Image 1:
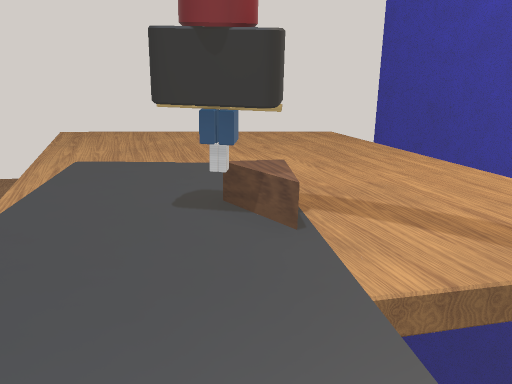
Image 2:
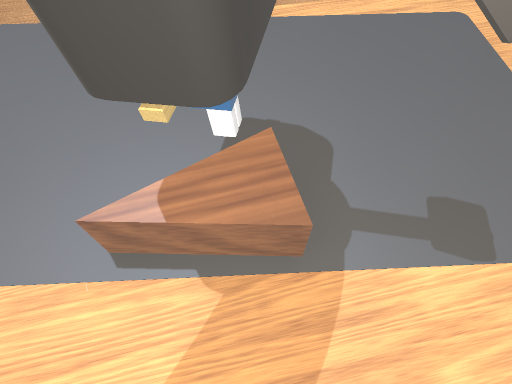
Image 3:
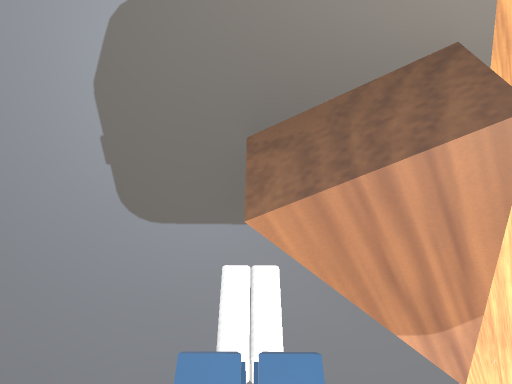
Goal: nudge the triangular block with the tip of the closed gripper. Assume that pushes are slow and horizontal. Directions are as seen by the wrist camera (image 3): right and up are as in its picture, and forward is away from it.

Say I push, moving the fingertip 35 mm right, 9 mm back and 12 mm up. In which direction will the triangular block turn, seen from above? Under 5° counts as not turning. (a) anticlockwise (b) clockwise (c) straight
b

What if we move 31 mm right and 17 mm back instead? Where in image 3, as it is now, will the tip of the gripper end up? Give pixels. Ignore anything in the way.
(375, 293)

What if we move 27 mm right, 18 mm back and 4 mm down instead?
(359, 311)
